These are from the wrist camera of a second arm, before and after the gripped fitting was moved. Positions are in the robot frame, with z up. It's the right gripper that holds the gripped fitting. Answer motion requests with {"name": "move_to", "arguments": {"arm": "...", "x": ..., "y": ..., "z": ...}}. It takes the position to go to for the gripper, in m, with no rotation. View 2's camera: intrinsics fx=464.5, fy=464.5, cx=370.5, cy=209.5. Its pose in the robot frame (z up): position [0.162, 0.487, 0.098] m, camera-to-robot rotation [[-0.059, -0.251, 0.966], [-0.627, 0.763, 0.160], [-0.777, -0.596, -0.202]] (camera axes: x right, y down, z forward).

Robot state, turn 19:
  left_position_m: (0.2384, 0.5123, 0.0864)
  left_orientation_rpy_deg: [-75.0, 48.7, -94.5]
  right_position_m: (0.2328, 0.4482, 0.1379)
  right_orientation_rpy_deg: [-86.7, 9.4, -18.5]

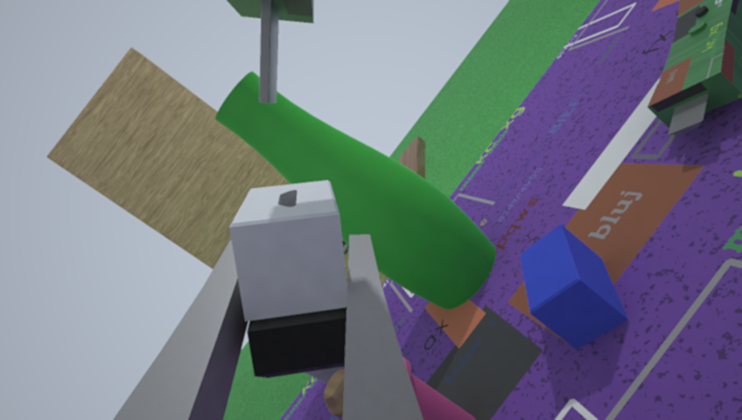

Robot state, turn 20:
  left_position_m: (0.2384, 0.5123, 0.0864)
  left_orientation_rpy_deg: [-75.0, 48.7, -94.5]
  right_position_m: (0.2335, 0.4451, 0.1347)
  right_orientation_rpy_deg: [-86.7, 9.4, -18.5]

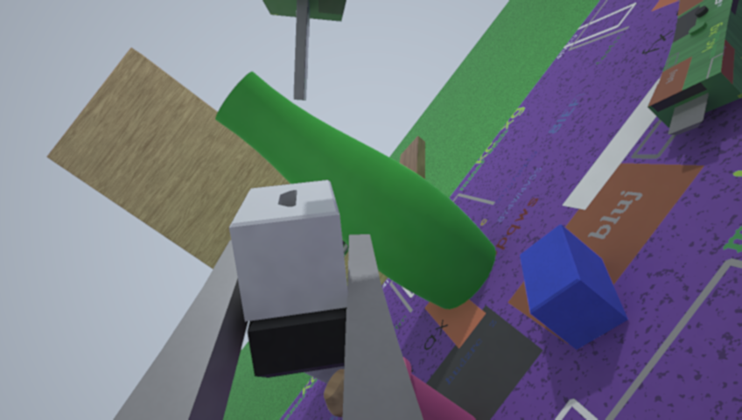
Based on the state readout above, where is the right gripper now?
(0.2335, 0.4451, 0.1347)
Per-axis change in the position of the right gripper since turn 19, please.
(0.0007, -0.0031, -0.0032)
